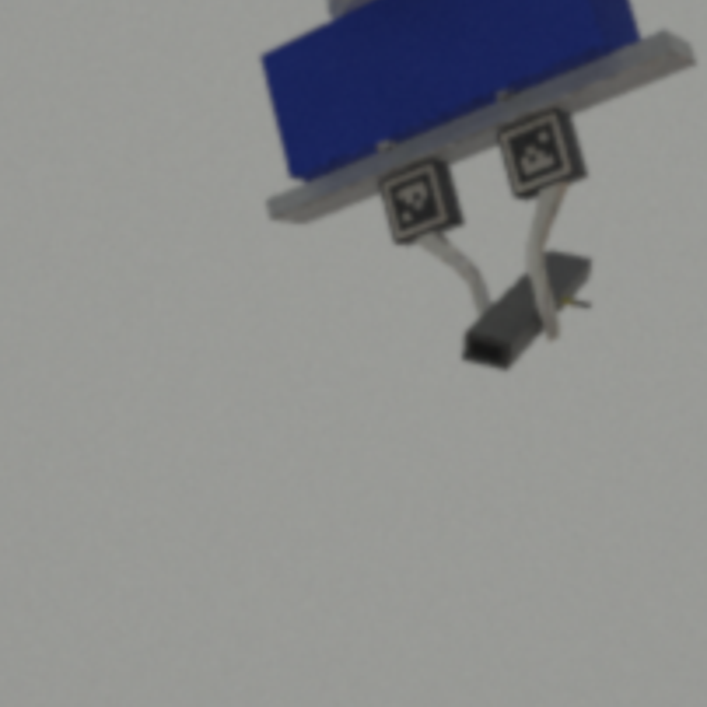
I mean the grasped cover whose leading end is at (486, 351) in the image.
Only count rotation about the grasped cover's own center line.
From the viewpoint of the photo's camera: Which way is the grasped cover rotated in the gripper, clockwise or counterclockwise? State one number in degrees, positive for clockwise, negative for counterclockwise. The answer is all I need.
32
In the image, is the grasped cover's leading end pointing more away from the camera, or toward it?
Toward
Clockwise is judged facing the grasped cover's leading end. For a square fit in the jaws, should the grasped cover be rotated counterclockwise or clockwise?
Counterclockwise
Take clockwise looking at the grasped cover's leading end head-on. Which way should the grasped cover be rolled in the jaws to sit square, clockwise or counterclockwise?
Counterclockwise
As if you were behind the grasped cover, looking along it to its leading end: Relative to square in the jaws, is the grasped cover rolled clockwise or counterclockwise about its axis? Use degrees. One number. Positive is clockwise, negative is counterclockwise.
-32
